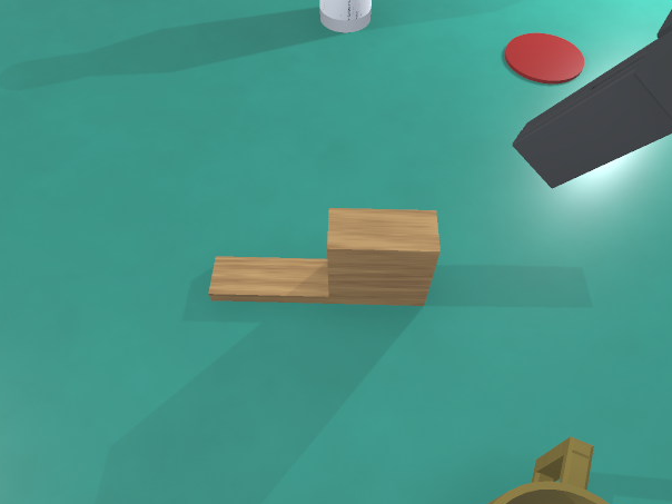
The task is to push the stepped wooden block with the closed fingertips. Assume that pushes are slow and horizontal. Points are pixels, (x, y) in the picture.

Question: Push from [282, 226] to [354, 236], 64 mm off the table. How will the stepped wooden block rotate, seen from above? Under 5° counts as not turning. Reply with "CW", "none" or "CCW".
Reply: none
